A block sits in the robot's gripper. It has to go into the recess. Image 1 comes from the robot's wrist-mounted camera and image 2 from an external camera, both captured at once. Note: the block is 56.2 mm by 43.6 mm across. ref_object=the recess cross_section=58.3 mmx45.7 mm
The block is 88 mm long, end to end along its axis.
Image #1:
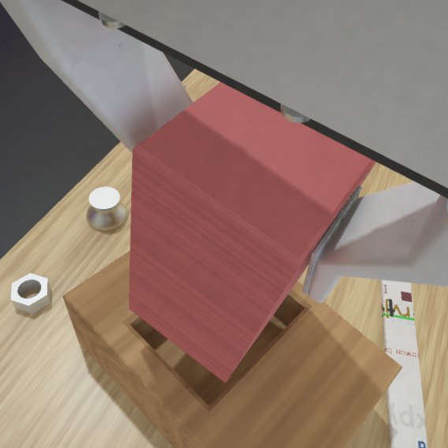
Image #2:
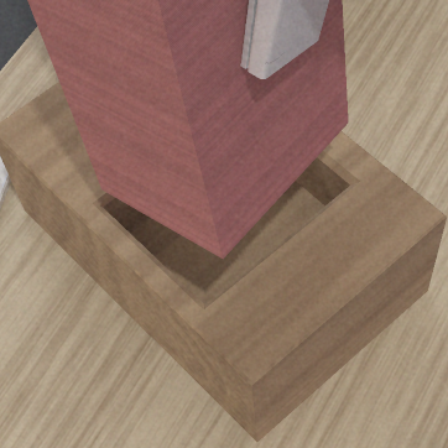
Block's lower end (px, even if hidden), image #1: (221, 290)
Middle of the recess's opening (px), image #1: (221, 313)
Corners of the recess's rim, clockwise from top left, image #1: (129, 322), (230, 243), (305, 305), (209, 404)
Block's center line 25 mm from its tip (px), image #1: (233, 259)
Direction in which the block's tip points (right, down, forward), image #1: [-0.24, 0.56, 0.79]
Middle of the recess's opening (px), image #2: (226, 192)
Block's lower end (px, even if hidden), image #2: (226, 158)
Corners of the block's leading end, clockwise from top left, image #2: (107, 191), (229, 71), (344, 125), (223, 257)
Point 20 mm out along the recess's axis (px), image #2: (221, 149)
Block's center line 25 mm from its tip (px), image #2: (211, 90)
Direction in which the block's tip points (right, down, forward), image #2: [0.11, 0.50, 0.86]
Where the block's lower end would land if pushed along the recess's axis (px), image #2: (230, 195)
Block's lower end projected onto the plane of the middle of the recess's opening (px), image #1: (218, 311)
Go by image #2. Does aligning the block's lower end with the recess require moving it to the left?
Yes
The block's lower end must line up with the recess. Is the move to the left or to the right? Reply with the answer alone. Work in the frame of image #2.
Left
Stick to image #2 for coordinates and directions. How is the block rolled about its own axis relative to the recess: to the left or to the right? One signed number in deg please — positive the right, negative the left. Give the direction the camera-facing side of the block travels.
9
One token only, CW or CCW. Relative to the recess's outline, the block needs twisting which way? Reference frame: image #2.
CW
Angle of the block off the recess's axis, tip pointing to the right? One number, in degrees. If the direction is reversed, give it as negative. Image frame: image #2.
4
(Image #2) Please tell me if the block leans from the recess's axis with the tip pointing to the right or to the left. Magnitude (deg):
4° right
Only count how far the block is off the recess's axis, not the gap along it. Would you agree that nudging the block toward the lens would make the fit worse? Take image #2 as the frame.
Yes
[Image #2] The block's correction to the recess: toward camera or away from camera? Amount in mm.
Away from camera, 1 mm.
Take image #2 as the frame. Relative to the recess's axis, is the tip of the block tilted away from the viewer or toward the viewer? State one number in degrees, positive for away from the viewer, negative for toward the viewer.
-6
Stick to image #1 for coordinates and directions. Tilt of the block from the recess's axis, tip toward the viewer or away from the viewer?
Away
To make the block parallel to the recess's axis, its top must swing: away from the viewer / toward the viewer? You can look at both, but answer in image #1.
Away
